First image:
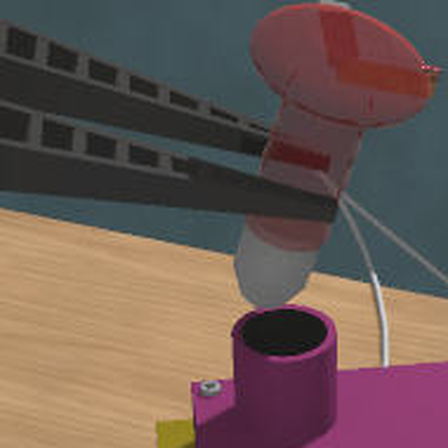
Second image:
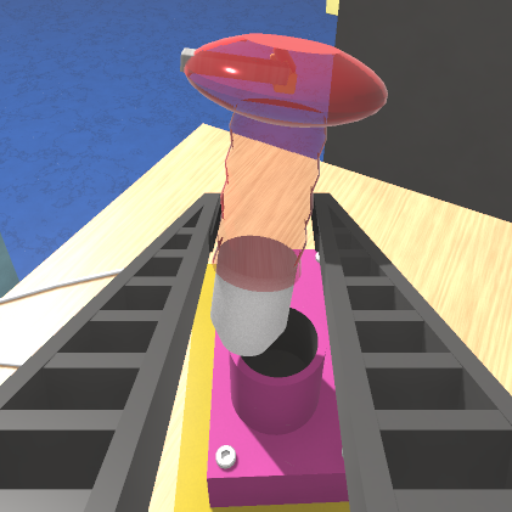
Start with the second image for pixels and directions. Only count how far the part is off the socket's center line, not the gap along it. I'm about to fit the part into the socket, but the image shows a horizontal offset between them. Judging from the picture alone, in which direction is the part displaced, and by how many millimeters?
Left, 9.6 mm.
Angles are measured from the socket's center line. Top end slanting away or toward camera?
away
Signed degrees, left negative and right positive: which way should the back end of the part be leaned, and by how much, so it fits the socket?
-7°
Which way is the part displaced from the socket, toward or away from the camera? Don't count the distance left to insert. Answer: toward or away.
toward
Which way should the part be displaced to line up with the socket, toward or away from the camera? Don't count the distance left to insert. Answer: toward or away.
away
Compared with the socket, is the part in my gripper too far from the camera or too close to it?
It's too close to the camera.
